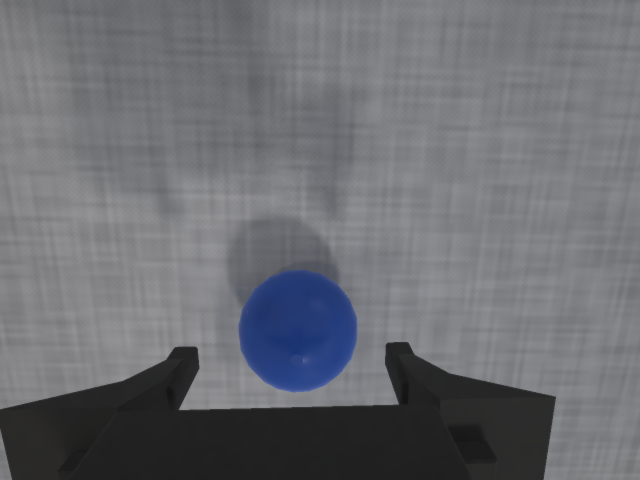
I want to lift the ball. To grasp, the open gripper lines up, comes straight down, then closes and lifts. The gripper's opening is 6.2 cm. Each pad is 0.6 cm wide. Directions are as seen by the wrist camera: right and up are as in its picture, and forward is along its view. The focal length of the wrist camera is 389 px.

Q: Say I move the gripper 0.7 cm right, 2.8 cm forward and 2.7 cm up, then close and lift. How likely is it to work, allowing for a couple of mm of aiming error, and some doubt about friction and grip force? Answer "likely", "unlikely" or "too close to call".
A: unlikely

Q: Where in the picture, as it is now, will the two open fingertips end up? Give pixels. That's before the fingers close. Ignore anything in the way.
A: (237, 269) and (389, 266)

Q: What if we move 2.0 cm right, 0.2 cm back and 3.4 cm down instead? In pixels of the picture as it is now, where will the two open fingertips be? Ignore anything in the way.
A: (257, 465) and (446, 459)

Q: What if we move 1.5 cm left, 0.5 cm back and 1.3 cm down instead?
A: (147, 402) and (341, 398)
